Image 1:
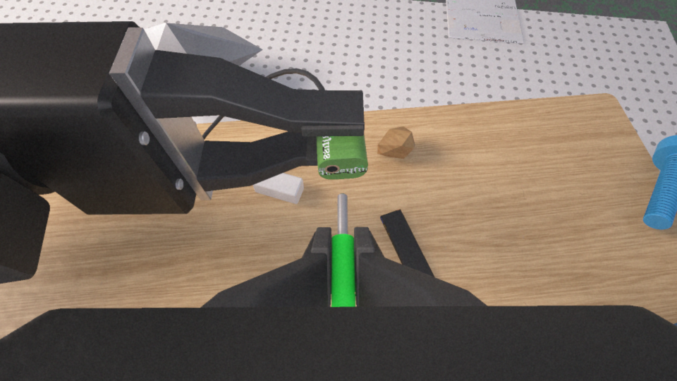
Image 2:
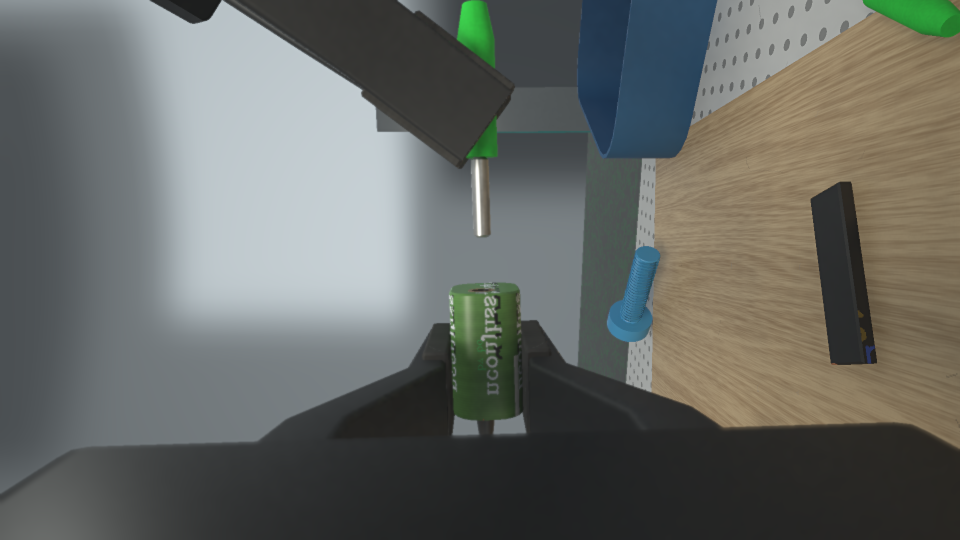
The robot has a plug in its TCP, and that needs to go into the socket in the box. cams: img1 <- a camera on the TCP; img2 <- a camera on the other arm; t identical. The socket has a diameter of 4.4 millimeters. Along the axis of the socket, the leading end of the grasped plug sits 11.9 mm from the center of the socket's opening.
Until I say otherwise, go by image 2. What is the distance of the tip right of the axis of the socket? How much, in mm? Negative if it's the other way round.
1
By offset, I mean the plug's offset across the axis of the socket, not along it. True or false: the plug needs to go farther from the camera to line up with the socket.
False
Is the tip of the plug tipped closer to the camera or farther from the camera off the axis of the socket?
farther
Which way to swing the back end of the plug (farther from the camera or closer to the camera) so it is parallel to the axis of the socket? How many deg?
farther, 4°
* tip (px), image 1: (342, 195)
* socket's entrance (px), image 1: (332, 169)
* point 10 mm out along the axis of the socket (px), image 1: (333, 190)
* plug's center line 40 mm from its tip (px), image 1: (343, 299)
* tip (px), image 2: (482, 237)
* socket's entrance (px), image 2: (481, 290)
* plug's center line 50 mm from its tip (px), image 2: (474, 5)
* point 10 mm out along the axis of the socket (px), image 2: (479, 246)
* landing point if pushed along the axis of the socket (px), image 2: (483, 288)
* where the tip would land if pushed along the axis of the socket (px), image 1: (340, 169)
